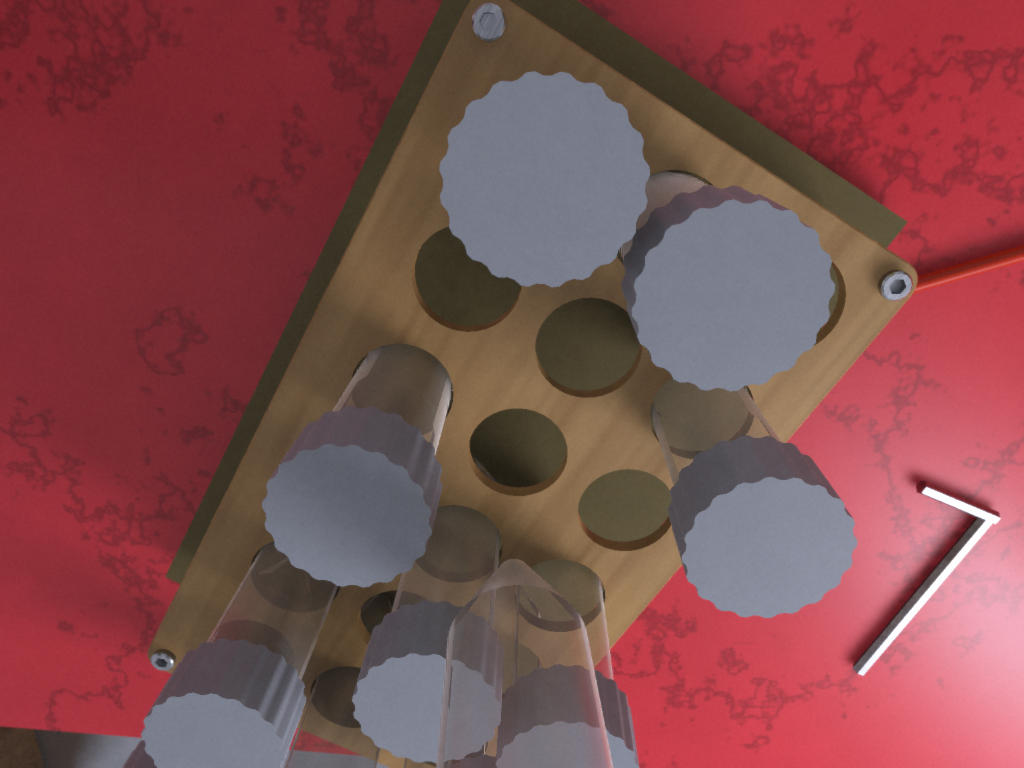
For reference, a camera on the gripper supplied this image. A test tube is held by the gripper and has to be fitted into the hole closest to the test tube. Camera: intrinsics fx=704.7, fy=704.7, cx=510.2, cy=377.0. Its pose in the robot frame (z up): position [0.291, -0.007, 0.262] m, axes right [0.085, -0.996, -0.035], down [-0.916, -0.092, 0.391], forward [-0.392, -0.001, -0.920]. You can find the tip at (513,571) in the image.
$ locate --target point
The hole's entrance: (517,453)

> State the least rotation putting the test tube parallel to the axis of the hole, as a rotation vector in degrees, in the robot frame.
[-3, -5, 0]
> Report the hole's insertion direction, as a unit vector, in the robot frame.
[0.00, 0.00, -1.00]
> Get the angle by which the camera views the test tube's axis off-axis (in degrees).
34
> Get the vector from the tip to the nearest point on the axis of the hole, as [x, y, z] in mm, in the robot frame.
[2.7, 0.6, 0.0]
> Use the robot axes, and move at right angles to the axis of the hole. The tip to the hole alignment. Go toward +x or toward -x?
+x
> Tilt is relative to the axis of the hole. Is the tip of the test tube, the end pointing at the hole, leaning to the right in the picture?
No
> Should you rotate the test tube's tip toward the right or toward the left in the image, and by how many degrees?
Toward the right, 3°
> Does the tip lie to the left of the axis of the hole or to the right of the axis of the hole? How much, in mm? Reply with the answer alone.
0 mm
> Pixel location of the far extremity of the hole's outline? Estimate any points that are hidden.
(515,495)
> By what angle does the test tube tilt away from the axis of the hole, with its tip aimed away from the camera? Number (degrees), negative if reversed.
5
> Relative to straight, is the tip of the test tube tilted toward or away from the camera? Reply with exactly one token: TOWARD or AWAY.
AWAY
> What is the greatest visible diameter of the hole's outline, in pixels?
100
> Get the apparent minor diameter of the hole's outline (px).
87
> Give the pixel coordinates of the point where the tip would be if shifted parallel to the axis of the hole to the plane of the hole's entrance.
(519,462)
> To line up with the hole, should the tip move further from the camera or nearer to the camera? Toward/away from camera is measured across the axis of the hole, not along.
Nearer
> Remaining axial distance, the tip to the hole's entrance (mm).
44 mm
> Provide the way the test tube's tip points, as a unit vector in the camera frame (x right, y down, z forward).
[-0.03, -0.32, 0.95]
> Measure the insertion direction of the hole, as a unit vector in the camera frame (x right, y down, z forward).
[0.04, -0.39, 0.92]
